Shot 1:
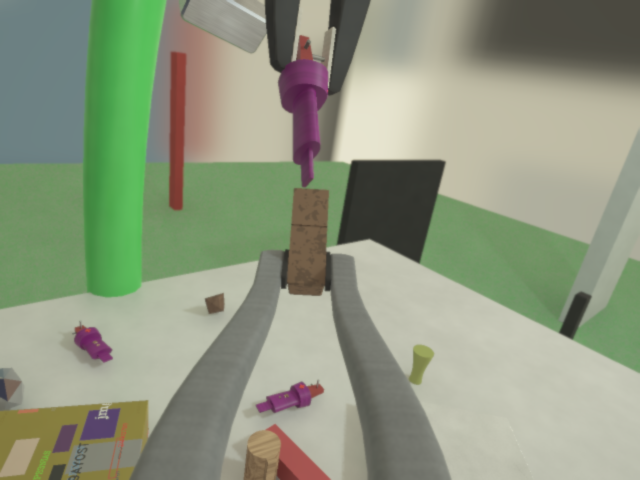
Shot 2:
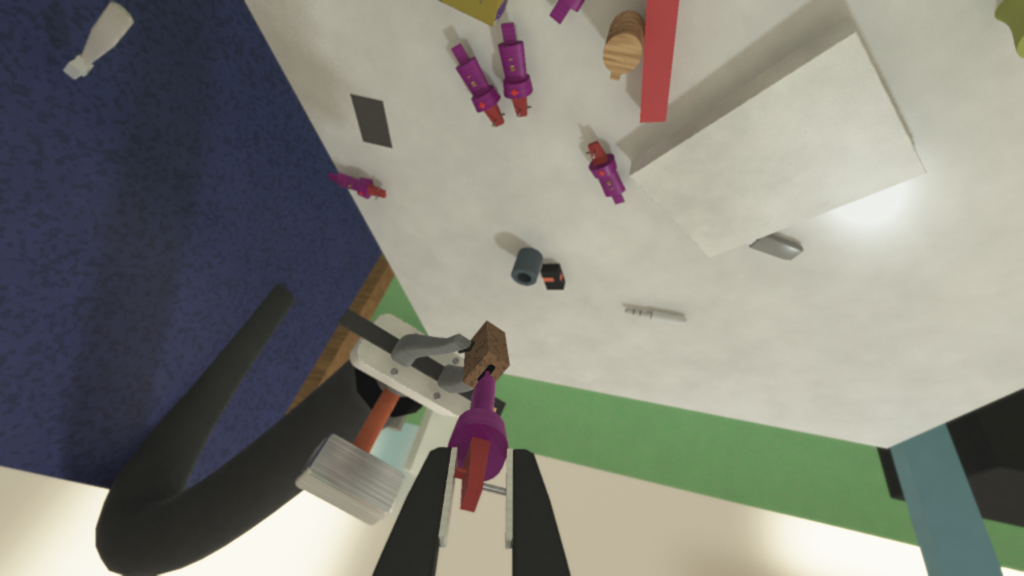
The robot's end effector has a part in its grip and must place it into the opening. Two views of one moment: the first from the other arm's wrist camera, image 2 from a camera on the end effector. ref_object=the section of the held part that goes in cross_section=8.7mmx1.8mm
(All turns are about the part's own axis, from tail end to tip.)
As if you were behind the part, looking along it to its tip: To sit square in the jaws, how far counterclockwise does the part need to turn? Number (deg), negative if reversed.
15
